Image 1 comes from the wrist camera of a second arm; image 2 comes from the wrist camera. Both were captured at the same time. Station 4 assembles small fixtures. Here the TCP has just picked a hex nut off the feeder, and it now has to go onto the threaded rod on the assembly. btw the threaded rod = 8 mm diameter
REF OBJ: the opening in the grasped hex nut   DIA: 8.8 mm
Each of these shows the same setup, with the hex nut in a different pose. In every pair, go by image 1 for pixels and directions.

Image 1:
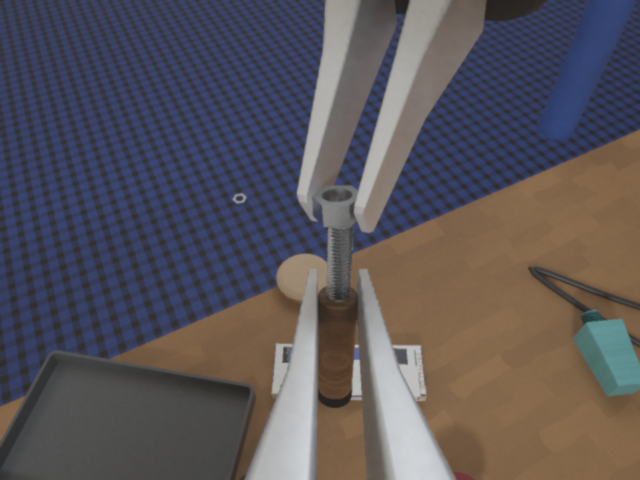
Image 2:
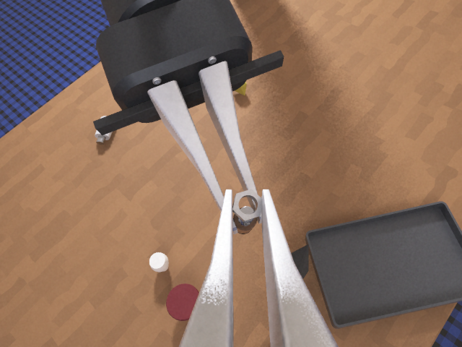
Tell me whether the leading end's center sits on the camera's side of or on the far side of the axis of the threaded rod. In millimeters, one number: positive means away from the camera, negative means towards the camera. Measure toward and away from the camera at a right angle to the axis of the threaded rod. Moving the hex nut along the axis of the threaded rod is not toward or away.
-3.4

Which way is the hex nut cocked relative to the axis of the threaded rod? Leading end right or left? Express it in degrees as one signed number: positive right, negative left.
+4

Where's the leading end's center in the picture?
(338,216)

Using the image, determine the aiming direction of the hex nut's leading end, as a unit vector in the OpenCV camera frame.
[0.07, 0.86, 0.51]

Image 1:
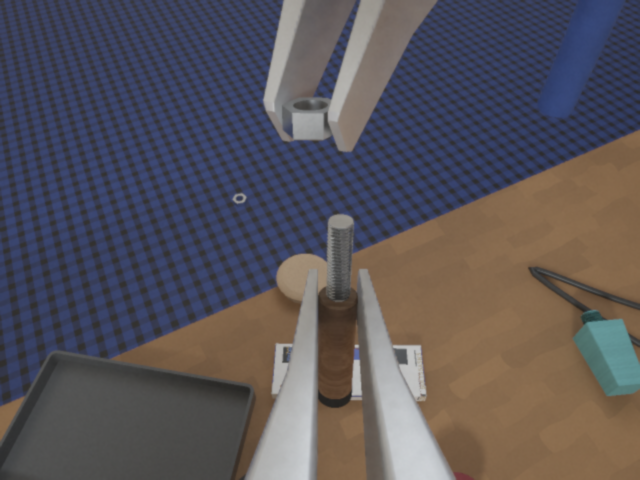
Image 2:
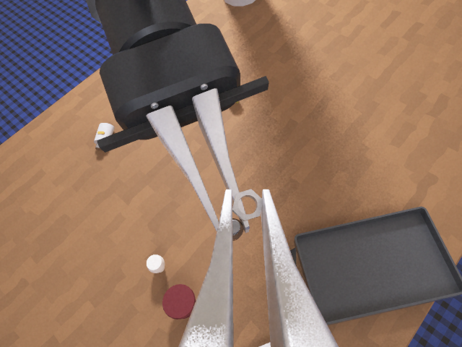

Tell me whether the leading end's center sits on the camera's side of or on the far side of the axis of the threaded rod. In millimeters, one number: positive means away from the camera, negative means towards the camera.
-5.4

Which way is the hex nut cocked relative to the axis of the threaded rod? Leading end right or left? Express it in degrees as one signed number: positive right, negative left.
+2

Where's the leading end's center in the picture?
(311,131)

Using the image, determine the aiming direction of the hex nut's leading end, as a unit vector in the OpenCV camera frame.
[0.02, 0.84, 0.54]
